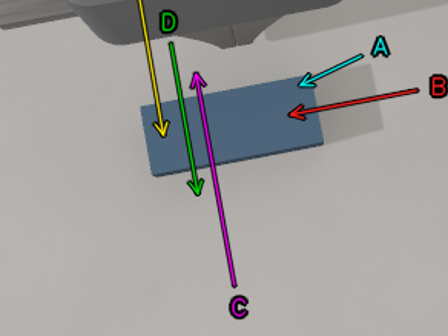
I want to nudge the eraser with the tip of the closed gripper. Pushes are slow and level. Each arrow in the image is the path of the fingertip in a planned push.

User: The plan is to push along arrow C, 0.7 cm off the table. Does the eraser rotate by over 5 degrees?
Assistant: Yes
